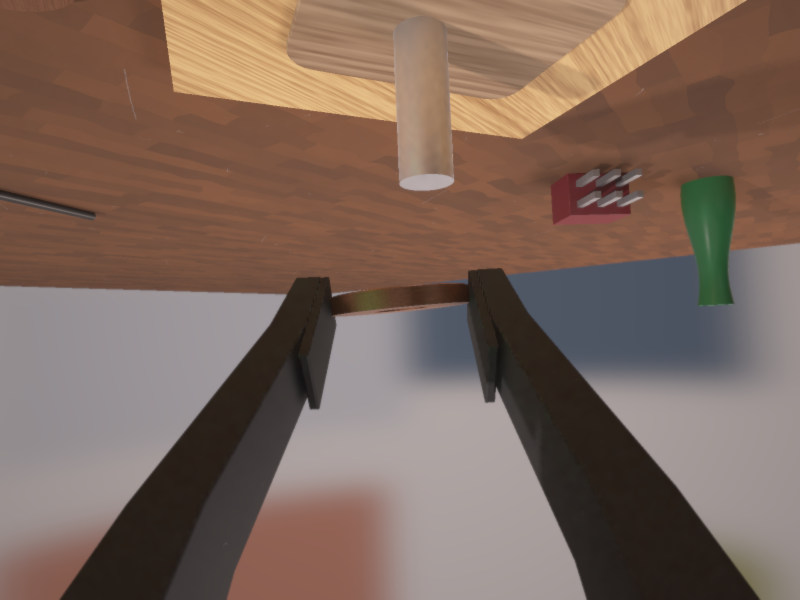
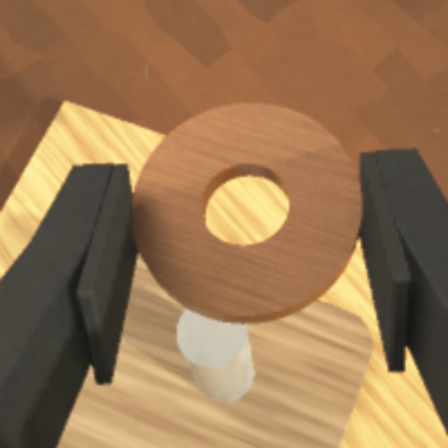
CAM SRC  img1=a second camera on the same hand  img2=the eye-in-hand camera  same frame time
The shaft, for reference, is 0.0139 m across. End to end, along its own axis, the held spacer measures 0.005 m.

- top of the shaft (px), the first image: (426, 182)
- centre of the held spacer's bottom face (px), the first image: (399, 291)
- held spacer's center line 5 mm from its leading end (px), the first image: (400, 309)
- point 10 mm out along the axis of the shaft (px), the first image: (428, 221)
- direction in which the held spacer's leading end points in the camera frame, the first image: [-0.10, -0.99, 0.05]
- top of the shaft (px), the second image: (211, 332)
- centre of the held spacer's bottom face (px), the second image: (247, 215)
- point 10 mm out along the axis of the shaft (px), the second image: (207, 318)
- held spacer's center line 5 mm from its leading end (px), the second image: (245, 203)
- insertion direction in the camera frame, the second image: [0.04, 0.41, 0.91]
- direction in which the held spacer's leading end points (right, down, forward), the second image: [0.10, 0.40, 0.91]
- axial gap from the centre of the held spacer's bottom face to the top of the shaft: 27 mm
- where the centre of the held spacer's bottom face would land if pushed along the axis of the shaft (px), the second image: (253, 266)
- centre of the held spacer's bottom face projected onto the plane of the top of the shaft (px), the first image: (395, 198)
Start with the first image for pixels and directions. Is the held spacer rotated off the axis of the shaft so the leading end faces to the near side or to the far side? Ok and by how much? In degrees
0.0 deg
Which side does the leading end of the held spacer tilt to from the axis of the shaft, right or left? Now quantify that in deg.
3.3 deg left
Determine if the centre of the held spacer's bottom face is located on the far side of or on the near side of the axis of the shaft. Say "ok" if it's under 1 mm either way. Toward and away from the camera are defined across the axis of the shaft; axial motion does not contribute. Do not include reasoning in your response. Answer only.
far side
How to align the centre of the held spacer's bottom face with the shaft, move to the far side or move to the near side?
near side
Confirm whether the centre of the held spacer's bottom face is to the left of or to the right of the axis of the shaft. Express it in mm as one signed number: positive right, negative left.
-9
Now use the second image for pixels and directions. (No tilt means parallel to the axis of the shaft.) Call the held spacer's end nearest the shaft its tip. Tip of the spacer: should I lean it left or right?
Left.
